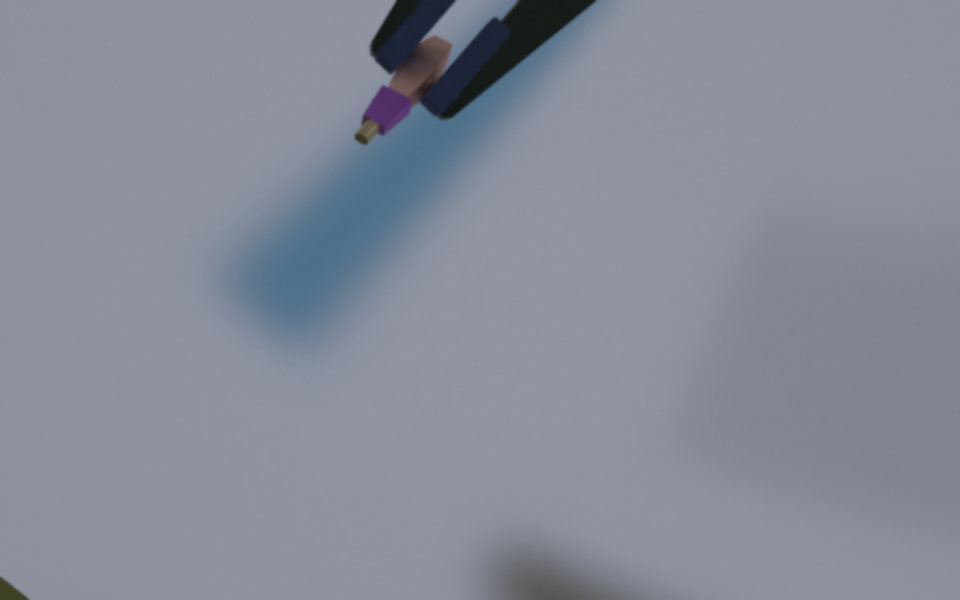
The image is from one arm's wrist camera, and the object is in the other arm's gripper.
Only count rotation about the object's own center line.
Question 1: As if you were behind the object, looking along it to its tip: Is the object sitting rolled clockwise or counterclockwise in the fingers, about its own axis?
clockwise

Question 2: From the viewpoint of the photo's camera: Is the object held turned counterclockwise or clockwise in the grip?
counterclockwise
